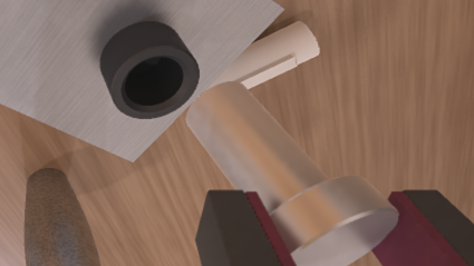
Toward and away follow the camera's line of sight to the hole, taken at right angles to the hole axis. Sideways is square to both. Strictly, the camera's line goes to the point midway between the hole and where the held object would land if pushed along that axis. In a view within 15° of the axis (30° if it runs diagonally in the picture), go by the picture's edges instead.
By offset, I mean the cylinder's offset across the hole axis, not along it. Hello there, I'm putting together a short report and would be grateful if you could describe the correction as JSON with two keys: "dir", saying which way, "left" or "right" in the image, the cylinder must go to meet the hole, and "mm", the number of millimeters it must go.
{"dir": "left", "mm": 9.9}
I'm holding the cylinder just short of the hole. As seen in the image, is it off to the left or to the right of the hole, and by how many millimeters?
To the right, 9.9 mm
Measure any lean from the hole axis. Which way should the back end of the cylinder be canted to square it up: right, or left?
It should be canted left.
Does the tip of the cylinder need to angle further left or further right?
Further right
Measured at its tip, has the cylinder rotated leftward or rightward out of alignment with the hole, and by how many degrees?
Leftward, 5°
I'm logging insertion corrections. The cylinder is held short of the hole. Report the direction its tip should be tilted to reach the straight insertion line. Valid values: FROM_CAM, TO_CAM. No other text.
FROM_CAM
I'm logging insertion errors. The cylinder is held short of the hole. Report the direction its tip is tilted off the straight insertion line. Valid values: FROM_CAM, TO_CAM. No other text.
TO_CAM
